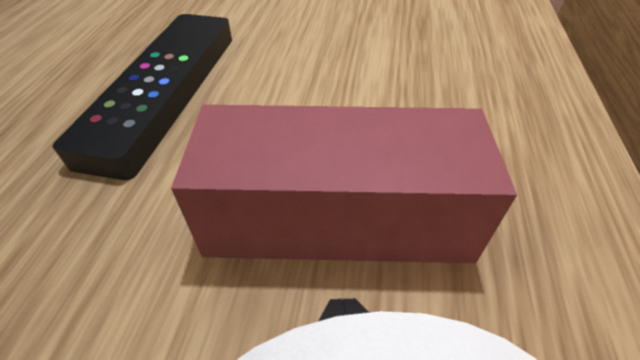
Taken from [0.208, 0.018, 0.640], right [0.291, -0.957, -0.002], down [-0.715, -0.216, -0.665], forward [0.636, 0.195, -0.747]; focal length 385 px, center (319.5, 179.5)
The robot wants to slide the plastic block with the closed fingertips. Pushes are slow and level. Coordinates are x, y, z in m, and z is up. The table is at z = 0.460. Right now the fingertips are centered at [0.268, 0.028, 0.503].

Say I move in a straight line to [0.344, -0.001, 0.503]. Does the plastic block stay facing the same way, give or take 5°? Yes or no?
No
